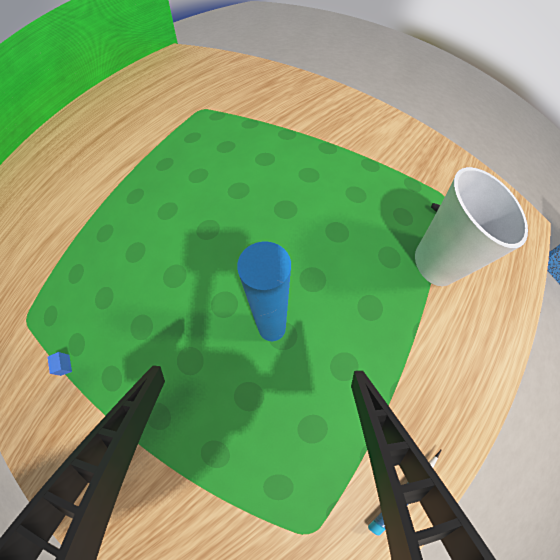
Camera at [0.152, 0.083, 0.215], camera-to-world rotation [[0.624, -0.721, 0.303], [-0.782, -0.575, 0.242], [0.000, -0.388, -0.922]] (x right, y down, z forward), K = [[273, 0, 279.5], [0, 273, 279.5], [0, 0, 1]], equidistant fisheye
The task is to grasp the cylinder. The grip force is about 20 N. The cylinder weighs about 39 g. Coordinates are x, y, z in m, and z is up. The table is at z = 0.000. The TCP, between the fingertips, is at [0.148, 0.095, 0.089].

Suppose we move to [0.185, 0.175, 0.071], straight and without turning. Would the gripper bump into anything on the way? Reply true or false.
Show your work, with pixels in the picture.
Path of the gripper's tip: [254, 380] to [198, 248]
Height above the table: 0.089 m to 0.071 m
After 0.066 m, a finger hits the cylinder at [289, 283].
Answer: true

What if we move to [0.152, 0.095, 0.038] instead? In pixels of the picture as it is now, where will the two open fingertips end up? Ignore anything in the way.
[197, 375] and [335, 377]

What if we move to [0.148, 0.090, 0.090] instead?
[169, 380] and [360, 384]

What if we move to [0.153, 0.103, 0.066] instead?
[174, 360] and [334, 364]

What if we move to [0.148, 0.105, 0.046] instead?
[179, 368] and [321, 372]

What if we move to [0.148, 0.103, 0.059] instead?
[173, 367] and [327, 372]

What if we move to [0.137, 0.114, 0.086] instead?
[128, 363] and [304, 374]

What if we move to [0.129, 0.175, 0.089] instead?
[66, 301] and [196, 306]

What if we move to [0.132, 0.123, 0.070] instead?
[128, 361] and [282, 371]
